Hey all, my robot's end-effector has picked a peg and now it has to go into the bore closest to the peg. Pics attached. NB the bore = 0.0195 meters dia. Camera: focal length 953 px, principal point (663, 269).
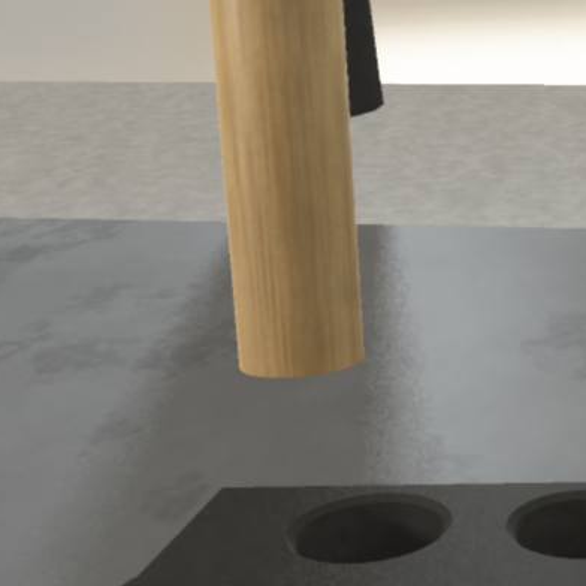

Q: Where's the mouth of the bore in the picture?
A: (370, 525)
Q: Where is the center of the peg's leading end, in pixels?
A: (303, 361)
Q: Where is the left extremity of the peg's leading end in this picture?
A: (239, 366)
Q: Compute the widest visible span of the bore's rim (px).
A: 153 px
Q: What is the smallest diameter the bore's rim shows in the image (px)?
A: 61 px
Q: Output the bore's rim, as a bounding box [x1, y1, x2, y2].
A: [293, 495, 444, 559]
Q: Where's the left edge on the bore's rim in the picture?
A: (292, 535)
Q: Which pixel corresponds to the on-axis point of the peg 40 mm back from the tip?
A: (280, 49)
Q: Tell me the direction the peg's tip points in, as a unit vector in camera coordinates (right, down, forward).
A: [0.00, 0.98, 0.17]
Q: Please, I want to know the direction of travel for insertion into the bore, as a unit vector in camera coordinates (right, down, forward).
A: [-0.01, 0.98, 0.18]
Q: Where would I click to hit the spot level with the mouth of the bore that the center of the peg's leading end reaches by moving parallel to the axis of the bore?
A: (312, 521)
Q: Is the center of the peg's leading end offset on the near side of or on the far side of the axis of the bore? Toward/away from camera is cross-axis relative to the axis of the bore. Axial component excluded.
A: far side
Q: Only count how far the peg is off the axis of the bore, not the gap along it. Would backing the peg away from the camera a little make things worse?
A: Yes
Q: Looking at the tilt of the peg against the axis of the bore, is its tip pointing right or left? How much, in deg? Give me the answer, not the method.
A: right, 1 degree
